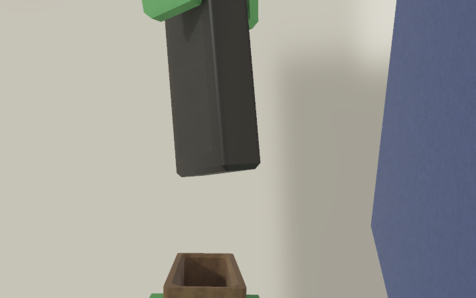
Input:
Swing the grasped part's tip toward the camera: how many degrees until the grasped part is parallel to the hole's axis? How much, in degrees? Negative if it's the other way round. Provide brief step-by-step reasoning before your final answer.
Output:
If it were straight, the grasped part would be seen about 92° from end-on
It's seen about 91° from end-on
Its back end leans 92 - 91 = 1° toward the camera, so its tip points away from the camera
Answer: 1
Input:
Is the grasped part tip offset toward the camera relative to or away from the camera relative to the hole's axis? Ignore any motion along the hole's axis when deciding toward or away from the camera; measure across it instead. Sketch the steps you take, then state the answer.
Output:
Tip at (213, 173), hole at (205, 266)
Gap along the axis ≈ 23.3 mm
Pushed straight in, it lands at (212, 263)
Its miss has a component of 3.2 px away from the camera
Scale that way ≈ 0.77 px/mm
Offset = 3.2 / 0.77 = 4.2 mm
Answer: Away
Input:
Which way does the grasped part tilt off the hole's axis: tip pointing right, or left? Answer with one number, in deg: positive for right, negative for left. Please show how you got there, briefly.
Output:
Tip at (213, 173)
30 mm back along its center line: (204, 60)
If it were straight, that would be at (214, 60)
The difference has a component of 10.5 px left
At about 3.79 px/mm, that's 10.5 / 3.79 = 2.8 mm
Its back end leans asin(2.8 / 30) = 5° that way, so its tip points right
Answer: 5
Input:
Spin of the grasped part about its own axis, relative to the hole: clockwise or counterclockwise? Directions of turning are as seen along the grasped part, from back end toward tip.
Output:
Counterclockwise
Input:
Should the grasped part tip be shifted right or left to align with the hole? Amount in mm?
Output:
Left, 1.9 mm
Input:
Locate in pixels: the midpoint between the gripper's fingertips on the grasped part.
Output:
(204, 23)
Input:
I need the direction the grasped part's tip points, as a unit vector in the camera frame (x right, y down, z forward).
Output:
[0.08, 1.00, -0.04]
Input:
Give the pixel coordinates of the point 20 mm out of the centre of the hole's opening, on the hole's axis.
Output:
(206, 186)
